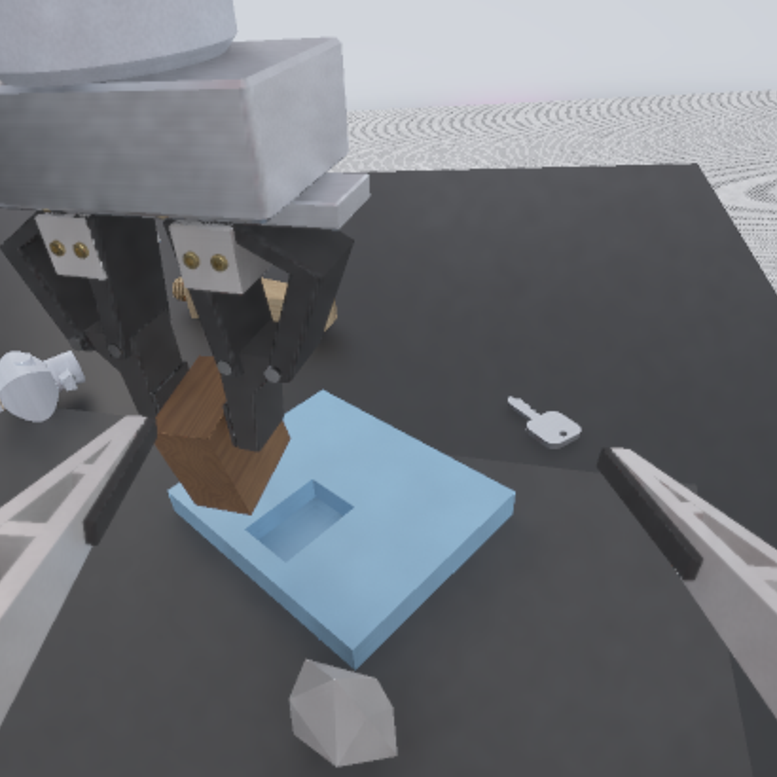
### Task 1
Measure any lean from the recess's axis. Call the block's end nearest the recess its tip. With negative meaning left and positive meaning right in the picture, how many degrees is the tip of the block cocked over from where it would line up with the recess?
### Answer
9.2°
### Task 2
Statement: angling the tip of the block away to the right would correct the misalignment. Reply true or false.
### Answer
false
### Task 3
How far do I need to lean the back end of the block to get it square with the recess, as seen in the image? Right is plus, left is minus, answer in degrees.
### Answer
9.2°
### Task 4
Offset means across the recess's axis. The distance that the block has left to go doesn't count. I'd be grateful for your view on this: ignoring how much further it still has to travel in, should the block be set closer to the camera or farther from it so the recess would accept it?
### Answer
farther
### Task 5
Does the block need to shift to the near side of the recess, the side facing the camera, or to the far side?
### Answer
far
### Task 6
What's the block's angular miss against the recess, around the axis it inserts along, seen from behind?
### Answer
23.9 degrees counterclockwise
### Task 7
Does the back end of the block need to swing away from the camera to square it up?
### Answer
Yes
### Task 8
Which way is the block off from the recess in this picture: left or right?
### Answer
left
